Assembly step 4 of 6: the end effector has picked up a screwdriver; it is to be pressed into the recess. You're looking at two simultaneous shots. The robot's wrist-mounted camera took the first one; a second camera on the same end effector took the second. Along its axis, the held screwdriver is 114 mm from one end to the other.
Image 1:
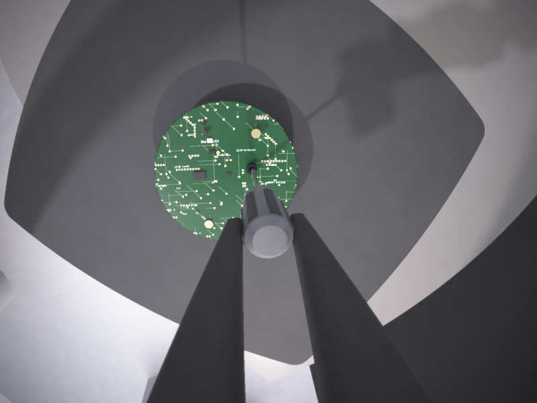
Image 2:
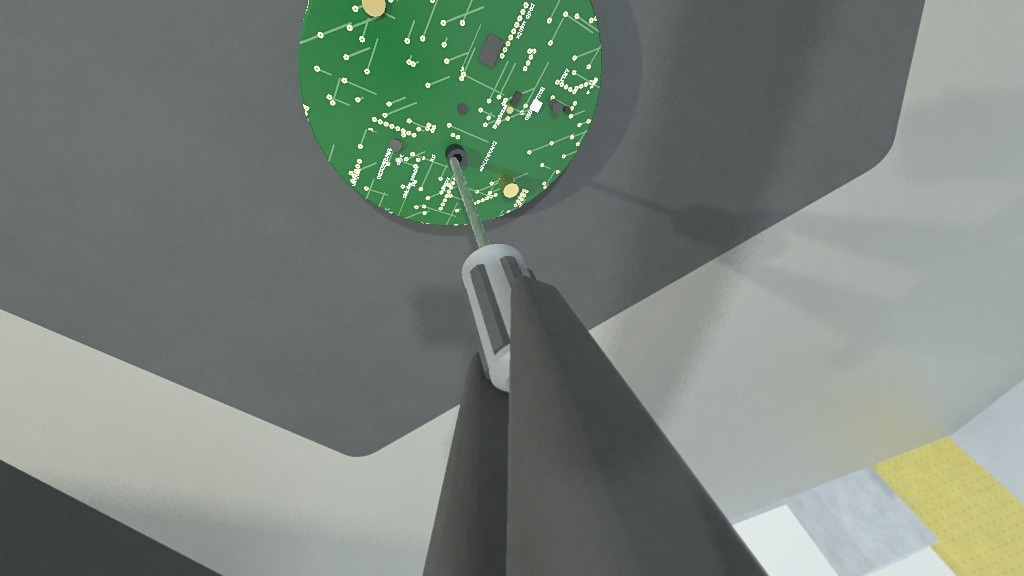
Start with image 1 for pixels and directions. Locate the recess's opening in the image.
[251, 169]
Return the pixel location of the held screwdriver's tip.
[253, 170]
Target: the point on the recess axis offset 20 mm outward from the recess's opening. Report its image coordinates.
[252, 175]
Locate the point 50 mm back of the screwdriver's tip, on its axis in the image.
[257, 190]
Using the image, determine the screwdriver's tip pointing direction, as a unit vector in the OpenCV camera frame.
[-0.10, -0.34, 0.93]
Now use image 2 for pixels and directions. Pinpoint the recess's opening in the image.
[457, 158]
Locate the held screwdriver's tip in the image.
[453, 160]
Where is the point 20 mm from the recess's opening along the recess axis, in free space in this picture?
[467, 181]
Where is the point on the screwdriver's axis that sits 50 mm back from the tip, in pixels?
[478, 228]
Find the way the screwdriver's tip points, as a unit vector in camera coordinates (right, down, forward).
[-0.26, -0.67, 0.70]
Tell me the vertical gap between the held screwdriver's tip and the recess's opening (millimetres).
0.2 mm
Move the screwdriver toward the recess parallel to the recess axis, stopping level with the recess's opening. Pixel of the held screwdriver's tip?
[453, 160]
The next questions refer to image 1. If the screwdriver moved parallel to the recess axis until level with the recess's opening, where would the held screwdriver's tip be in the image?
[253, 170]
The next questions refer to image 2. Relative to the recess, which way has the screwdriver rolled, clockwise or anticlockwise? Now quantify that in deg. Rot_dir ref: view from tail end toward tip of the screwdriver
Can't tell exactly from this view: probably between 17° clockwise and 13° anticlockwise. A closer look or another angle would help.
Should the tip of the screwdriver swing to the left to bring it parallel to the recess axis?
yes
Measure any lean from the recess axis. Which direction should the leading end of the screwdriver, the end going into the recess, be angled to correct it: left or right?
left
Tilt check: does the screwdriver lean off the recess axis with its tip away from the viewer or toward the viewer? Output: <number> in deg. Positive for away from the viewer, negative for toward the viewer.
0
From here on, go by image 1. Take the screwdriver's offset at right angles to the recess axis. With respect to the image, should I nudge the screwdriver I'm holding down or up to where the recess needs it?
up
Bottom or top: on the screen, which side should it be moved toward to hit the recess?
top
